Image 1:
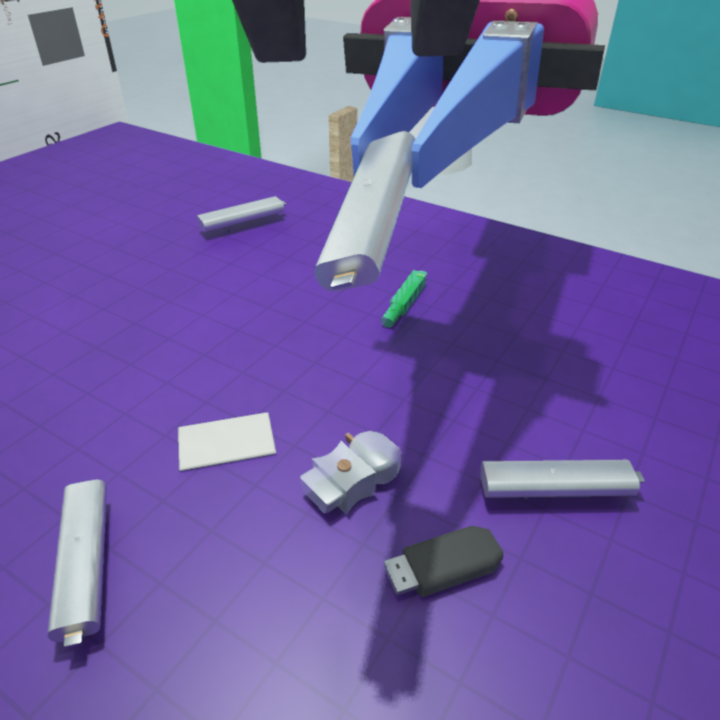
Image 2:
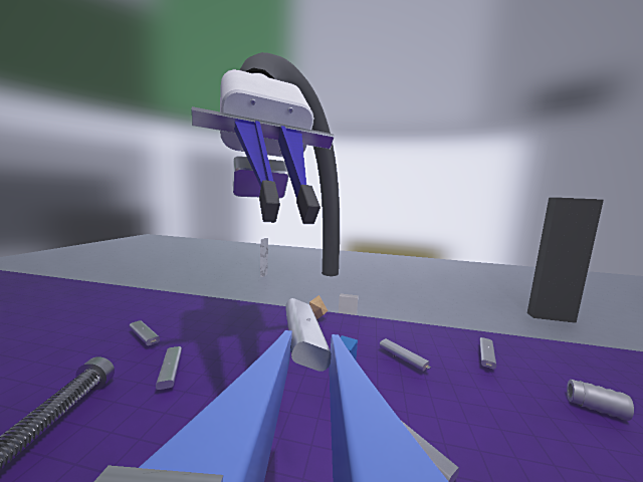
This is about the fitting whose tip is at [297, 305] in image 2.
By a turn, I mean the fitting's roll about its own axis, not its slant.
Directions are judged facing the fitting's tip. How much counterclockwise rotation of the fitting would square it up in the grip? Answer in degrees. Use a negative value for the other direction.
-19
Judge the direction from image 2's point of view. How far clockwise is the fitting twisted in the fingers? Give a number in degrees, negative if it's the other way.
19
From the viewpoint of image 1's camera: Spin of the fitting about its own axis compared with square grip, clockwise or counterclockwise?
Counterclockwise
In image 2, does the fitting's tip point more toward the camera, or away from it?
Away
